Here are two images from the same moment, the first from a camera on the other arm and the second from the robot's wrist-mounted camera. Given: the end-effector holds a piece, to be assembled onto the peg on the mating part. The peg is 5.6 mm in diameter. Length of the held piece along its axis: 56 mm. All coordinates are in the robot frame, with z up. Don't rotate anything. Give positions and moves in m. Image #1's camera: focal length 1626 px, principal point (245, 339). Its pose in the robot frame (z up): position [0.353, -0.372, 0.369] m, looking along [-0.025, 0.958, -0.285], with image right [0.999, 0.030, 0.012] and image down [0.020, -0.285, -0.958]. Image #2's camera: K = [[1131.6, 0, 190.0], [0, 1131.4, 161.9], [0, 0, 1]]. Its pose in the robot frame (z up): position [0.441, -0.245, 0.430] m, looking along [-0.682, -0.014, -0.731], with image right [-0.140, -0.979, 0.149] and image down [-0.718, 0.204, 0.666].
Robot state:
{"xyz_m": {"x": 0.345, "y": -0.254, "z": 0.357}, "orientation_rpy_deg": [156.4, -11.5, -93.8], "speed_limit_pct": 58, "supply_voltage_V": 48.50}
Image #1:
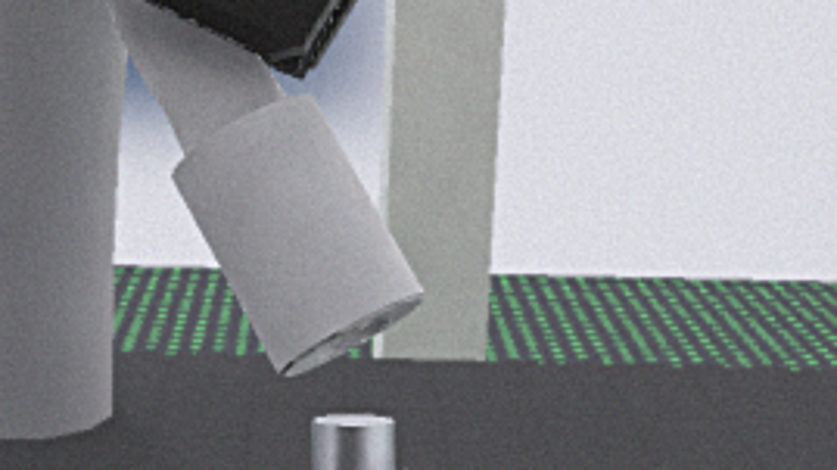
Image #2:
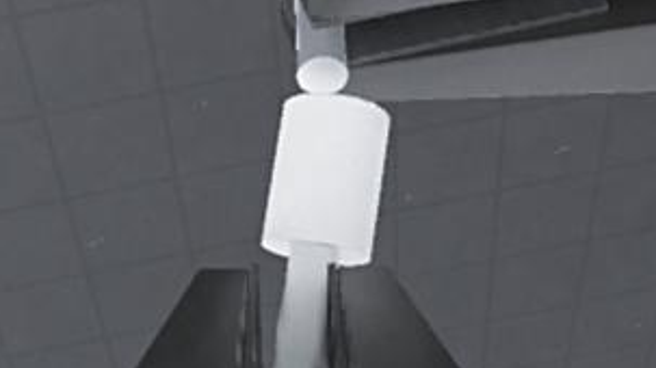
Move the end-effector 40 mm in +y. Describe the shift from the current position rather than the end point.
{"x": 0.000, "y": 0.040, "z": 0.000}
